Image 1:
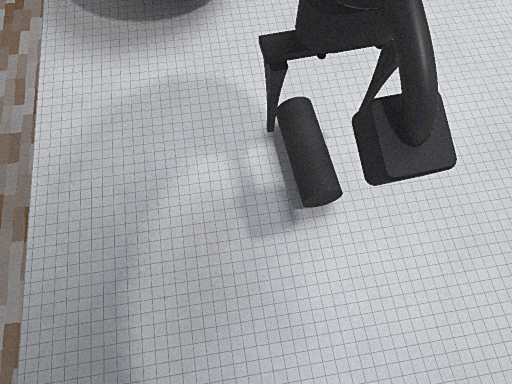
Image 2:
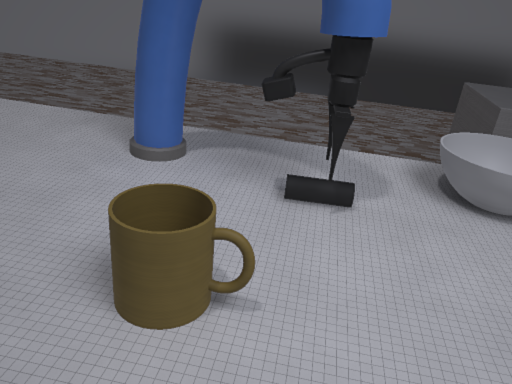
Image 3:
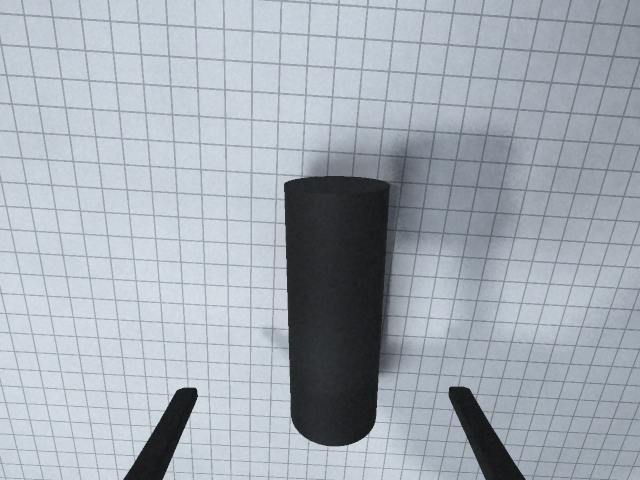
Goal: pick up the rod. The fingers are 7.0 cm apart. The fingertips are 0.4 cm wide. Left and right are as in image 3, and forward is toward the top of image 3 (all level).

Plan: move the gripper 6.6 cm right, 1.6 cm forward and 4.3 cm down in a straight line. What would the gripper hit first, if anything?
The rod
